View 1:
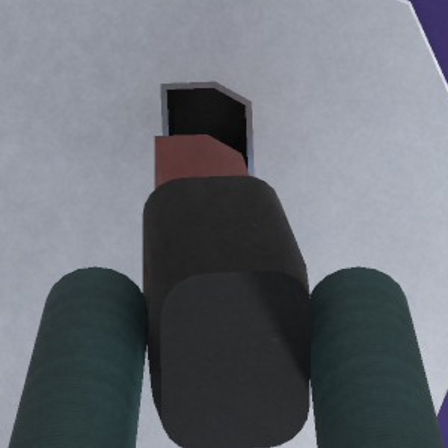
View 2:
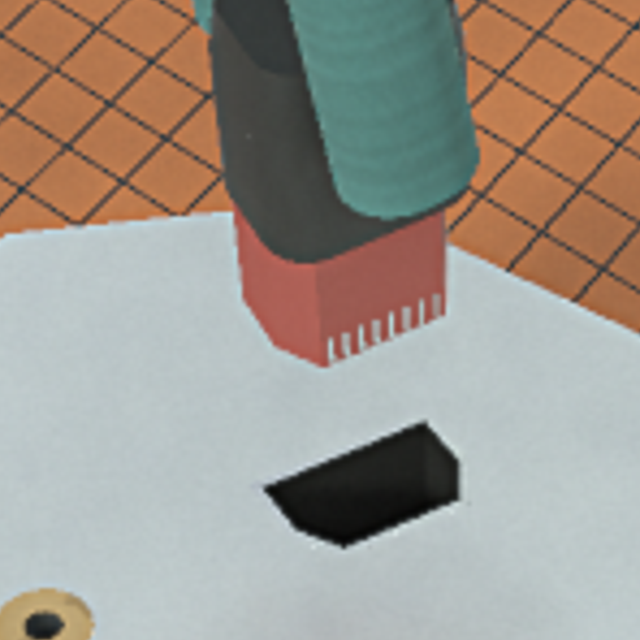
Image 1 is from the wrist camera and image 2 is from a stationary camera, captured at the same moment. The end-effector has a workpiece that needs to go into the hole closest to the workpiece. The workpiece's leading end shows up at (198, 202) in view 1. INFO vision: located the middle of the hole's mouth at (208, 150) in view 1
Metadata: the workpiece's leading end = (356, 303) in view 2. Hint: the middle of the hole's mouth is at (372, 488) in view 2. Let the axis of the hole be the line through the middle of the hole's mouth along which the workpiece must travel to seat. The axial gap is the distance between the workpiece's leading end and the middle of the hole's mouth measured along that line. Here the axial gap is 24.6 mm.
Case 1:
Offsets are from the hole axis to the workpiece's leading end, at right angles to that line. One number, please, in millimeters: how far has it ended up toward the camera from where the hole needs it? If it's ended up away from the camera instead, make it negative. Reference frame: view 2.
-0.7 mm

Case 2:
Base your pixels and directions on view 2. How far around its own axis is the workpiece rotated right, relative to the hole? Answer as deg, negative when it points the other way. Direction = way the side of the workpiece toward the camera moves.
-2

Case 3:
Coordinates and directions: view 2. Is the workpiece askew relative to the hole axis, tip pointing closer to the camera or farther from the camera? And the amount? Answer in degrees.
Farther, 8 degrees

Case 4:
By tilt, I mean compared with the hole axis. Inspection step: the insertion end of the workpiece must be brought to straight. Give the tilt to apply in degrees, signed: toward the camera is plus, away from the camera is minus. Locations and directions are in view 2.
8°

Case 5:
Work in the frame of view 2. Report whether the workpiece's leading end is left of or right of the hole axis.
Left

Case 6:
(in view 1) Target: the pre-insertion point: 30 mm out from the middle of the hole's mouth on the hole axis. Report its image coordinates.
(205, 210)

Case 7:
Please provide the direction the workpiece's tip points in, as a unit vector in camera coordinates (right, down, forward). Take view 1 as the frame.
[-0.12, -0.20, 0.97]

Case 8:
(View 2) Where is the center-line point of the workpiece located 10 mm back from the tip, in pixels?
(351, 236)

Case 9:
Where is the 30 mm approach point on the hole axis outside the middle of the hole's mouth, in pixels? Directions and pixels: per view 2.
(365, 266)

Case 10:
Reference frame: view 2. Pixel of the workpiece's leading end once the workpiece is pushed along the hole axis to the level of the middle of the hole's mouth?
(363, 484)

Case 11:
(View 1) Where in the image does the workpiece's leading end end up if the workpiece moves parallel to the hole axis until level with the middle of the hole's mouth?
(201, 153)

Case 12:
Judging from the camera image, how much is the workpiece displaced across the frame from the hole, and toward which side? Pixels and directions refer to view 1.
1.0 mm toward the left

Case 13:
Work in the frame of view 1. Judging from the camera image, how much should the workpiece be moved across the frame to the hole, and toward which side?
1.0 mm toward the right
